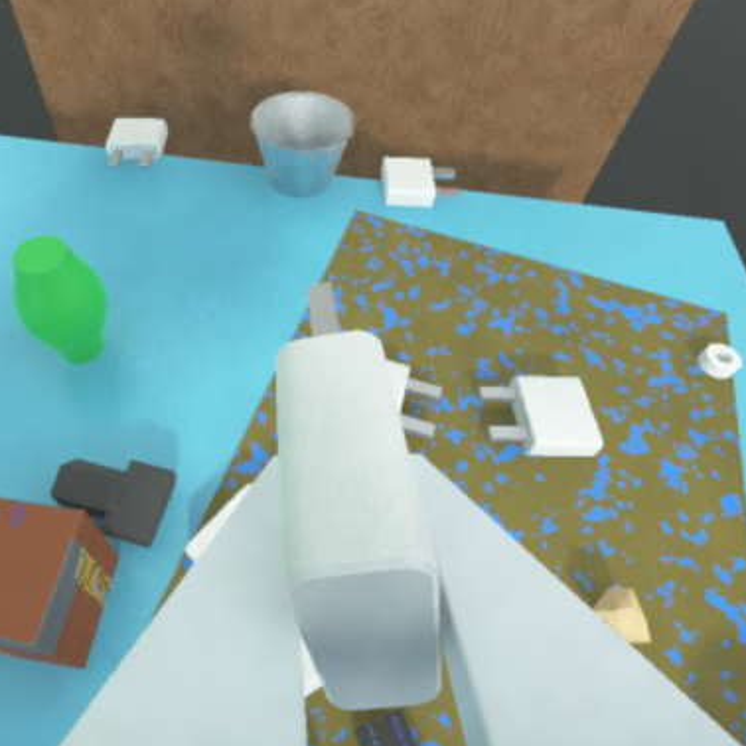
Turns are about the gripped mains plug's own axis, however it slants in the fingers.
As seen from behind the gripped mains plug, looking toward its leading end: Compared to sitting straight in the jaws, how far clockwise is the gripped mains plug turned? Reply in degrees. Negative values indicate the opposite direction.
-12

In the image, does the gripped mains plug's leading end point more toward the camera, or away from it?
Away

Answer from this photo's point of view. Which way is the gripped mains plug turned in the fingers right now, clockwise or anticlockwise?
Anticlockwise
